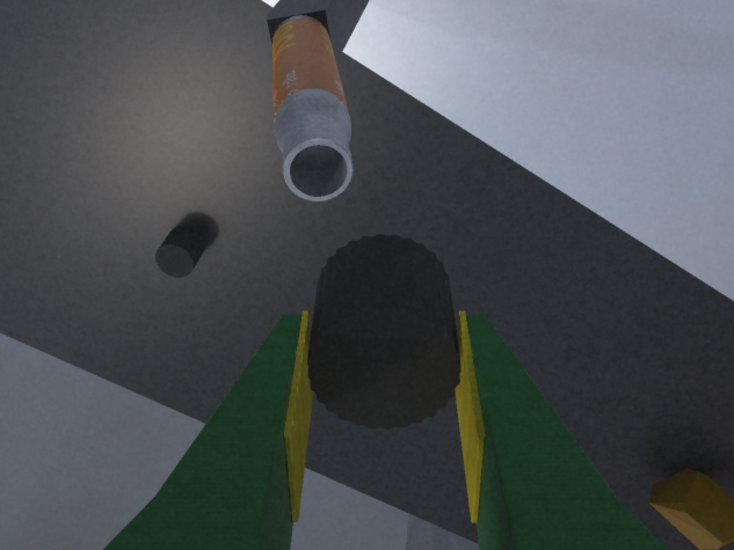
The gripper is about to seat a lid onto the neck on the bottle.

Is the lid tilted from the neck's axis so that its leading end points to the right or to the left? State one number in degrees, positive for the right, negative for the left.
8

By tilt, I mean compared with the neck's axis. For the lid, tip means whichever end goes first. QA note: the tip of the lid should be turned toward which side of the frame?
Left

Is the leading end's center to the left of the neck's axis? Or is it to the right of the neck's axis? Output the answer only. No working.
Right

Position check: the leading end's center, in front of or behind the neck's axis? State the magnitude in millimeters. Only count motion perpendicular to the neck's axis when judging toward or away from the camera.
Behind, 2.6 mm

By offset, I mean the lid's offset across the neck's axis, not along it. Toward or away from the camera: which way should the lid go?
Toward the camera

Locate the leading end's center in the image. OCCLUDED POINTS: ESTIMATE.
[383, 291]

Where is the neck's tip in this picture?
[318, 171]

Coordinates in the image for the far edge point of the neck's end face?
[324, 201]

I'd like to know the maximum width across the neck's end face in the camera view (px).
70 px

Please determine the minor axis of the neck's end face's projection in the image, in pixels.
63 px

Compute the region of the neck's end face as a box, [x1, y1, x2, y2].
[283, 139, 353, 202]

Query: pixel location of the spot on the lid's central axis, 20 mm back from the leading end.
[384, 367]

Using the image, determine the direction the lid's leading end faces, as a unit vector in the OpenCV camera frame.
[0.01, -0.46, 0.89]

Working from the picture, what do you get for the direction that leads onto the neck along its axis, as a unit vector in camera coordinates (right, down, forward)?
[-0.12, -0.46, 0.88]

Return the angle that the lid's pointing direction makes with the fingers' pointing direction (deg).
0°

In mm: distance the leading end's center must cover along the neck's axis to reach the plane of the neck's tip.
46.4 mm

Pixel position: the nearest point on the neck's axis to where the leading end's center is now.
[334, 287]

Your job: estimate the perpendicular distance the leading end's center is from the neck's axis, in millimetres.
8.7 mm
